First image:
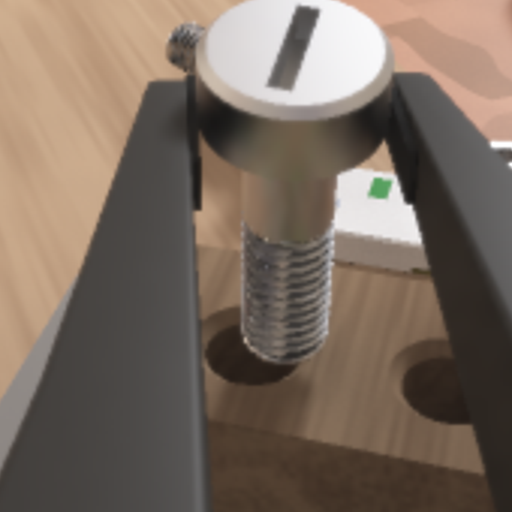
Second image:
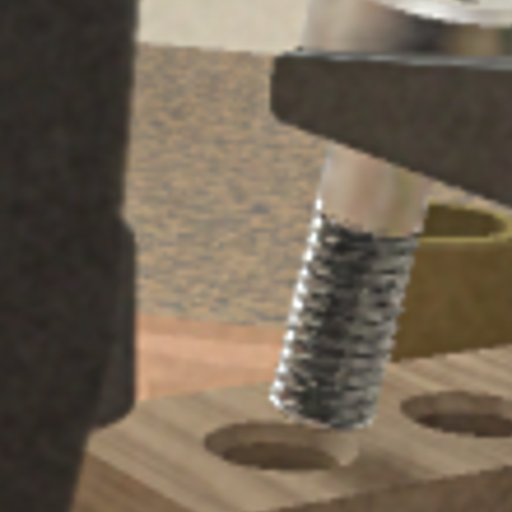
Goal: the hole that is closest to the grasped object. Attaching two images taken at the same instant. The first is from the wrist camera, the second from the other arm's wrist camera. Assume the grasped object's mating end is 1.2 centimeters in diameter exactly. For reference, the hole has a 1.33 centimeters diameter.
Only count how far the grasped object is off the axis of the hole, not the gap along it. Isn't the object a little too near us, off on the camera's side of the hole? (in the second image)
No

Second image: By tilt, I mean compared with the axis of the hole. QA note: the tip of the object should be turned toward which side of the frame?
Right

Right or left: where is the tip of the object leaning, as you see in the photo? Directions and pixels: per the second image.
left

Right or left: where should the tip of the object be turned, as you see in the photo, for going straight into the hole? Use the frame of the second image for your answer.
right

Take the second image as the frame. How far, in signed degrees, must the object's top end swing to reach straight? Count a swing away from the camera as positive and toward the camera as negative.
+7°

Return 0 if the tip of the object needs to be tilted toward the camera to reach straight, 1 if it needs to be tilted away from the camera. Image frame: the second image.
0

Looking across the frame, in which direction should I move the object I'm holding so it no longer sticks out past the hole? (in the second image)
To the left.

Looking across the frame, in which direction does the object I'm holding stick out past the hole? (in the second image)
To the right.
